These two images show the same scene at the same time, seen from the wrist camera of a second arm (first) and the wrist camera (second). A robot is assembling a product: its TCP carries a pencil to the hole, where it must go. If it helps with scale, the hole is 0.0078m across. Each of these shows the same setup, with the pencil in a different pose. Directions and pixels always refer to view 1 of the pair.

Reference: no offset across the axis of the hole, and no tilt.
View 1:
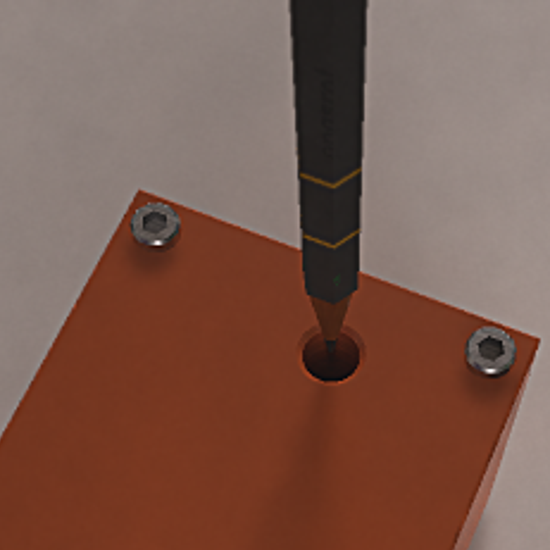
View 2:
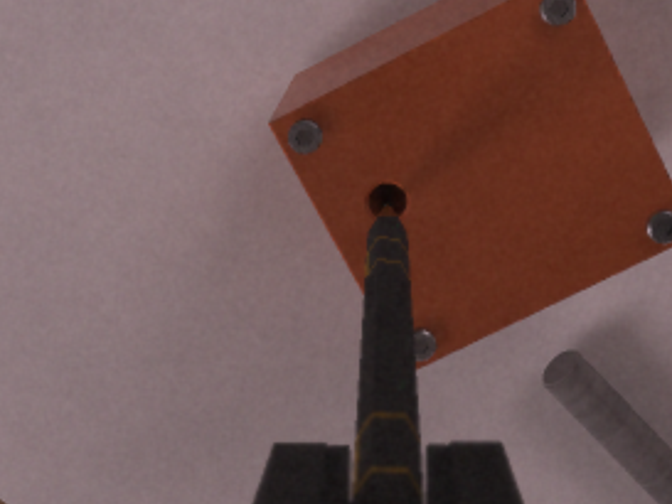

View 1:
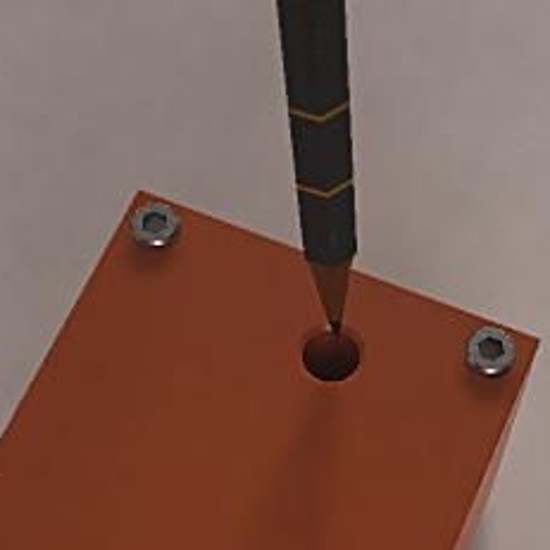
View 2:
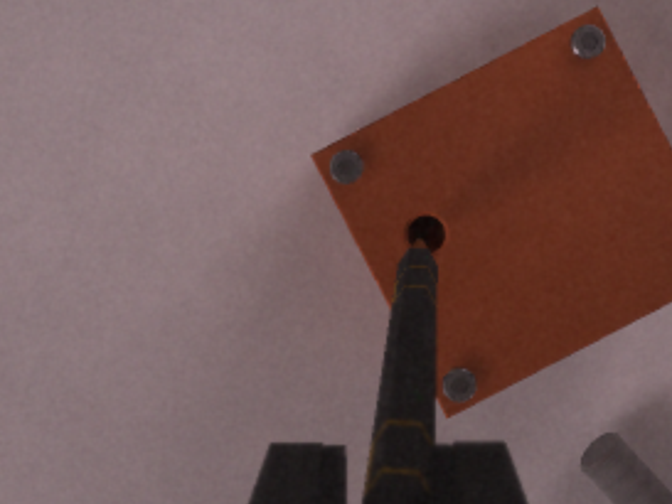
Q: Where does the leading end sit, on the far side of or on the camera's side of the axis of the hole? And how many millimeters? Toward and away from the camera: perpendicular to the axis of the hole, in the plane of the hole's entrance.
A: 1.3 mm to the far side
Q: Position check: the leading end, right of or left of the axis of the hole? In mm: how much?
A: 0.7 mm right
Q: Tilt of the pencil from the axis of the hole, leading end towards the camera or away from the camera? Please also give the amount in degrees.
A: 8° towards
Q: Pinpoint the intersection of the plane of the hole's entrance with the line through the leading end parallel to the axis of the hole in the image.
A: (336, 344)
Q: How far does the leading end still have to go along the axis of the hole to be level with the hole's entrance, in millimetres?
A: 2.5 mm

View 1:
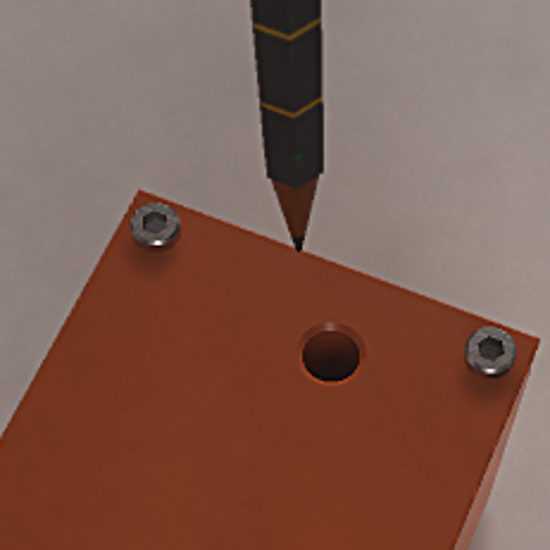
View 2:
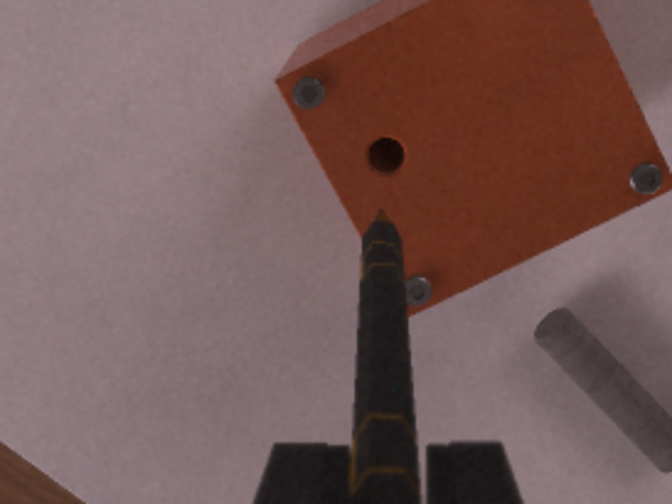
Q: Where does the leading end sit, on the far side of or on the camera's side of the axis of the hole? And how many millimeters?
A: 6.3 mm to the far side
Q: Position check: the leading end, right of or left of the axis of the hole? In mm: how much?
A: 3.7 mm left
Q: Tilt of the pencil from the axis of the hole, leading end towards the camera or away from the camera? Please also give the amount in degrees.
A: 1° away
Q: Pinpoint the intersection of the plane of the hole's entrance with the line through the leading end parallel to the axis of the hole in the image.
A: (302, 312)
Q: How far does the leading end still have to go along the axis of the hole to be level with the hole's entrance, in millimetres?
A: 14.7 mm

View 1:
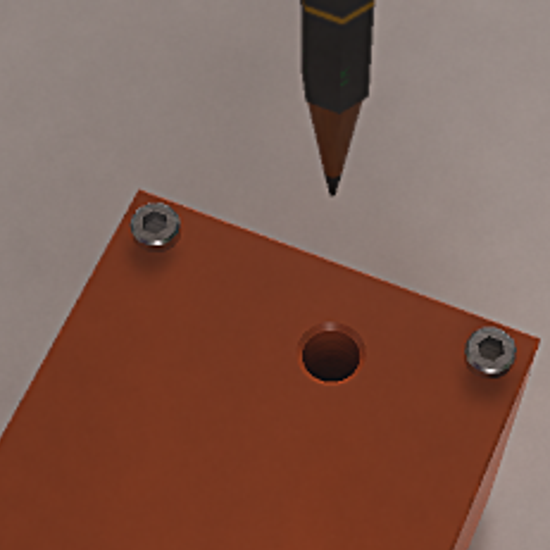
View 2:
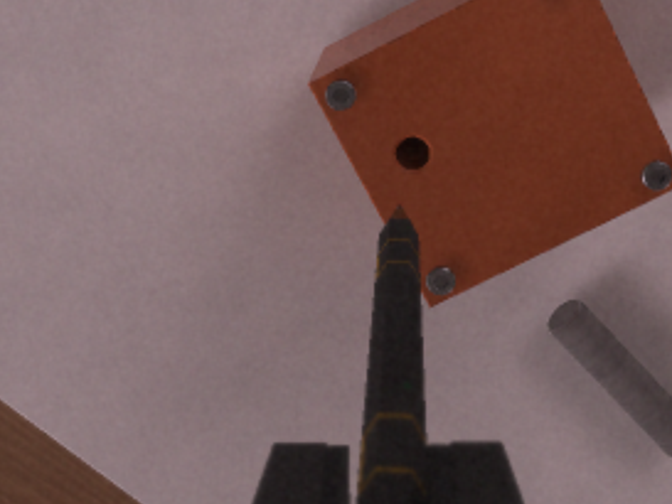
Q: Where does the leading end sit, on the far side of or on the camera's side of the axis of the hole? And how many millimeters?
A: 4.9 mm to the far side
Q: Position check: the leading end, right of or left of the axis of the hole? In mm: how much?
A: 0.3 mm right
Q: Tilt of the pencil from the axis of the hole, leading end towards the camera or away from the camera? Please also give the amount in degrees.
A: 1° towards
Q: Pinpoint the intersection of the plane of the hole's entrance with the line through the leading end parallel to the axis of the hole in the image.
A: (333, 320)
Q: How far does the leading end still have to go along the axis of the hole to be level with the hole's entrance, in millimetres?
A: 27.5 mm
